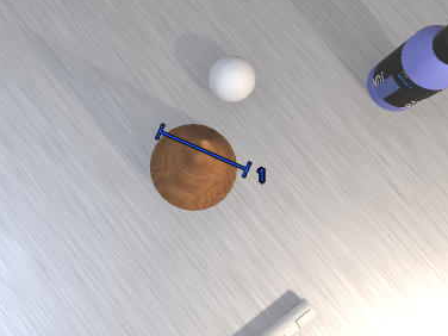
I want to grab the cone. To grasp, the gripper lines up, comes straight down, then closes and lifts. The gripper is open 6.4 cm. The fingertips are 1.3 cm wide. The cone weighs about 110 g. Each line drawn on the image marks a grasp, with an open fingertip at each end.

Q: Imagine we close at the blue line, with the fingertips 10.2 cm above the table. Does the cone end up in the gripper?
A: Yes.
